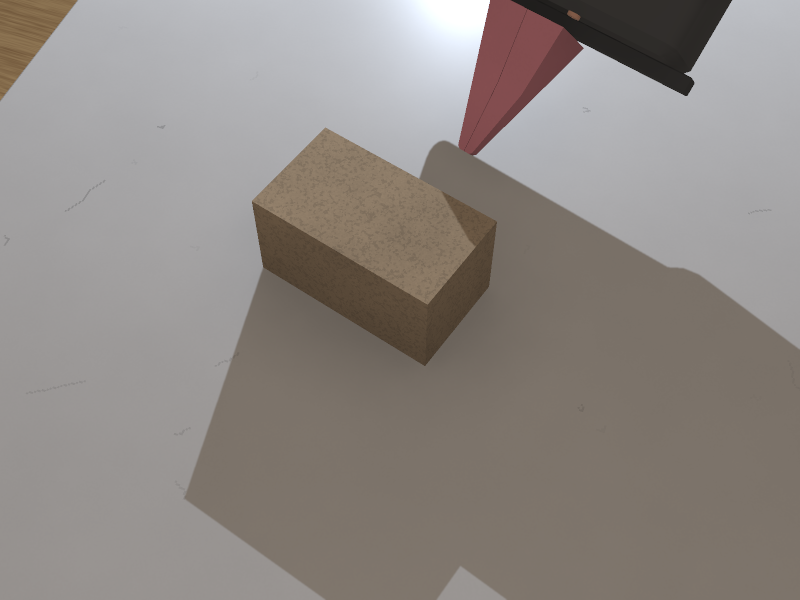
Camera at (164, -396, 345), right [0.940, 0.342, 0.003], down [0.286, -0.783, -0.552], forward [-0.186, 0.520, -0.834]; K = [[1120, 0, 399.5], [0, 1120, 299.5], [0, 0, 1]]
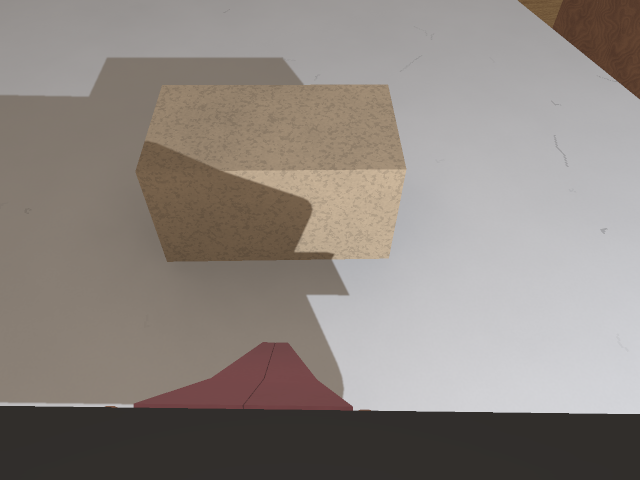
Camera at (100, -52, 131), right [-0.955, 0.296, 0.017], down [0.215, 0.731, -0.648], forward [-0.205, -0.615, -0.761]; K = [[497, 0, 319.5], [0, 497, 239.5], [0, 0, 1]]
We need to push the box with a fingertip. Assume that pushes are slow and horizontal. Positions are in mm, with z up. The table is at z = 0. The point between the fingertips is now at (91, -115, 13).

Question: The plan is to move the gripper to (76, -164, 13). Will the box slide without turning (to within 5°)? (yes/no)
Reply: yes
